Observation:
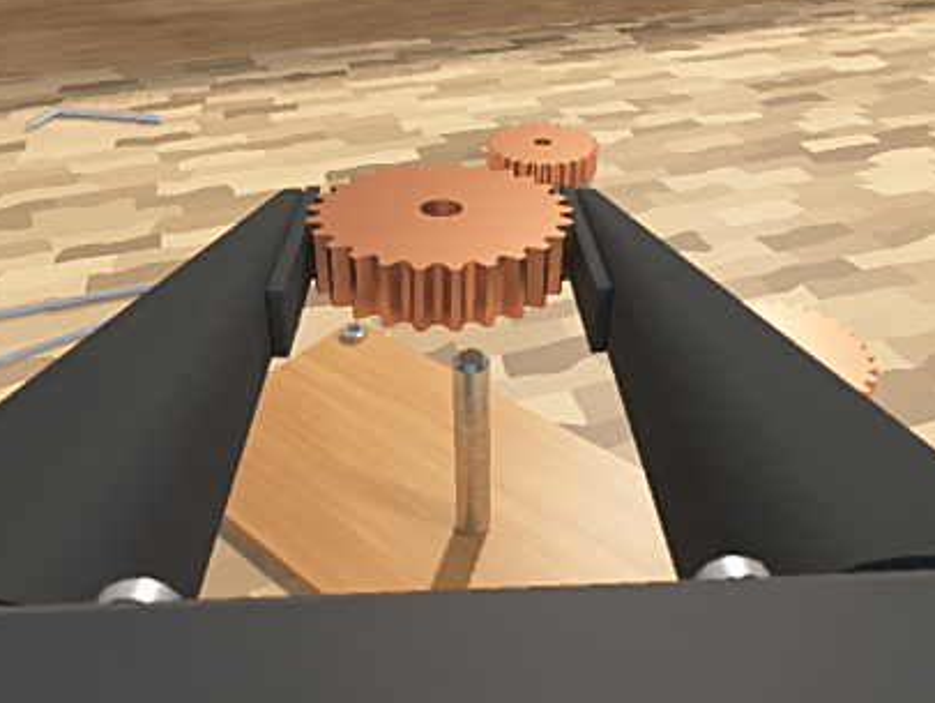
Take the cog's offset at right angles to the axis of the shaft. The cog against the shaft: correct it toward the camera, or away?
toward the camera
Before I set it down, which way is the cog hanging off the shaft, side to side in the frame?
Left
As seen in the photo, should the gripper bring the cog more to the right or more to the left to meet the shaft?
It should bring it more to the right.
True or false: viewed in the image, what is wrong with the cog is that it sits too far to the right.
False
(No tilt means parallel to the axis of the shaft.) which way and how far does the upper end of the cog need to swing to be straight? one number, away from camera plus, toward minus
-4°
